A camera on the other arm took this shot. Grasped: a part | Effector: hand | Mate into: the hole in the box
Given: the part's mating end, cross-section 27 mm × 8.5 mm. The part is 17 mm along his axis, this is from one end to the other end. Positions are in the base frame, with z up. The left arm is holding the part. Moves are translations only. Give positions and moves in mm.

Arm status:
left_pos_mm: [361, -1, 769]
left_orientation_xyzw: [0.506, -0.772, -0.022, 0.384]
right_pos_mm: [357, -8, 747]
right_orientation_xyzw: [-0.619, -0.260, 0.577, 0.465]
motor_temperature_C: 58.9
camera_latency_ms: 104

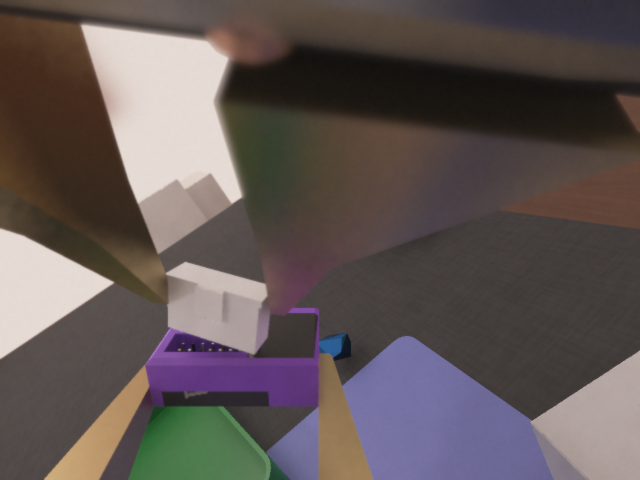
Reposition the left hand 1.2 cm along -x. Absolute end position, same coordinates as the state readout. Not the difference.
[349, -1, 769]
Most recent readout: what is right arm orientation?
[-0.619, -0.260, 0.577, 0.465]
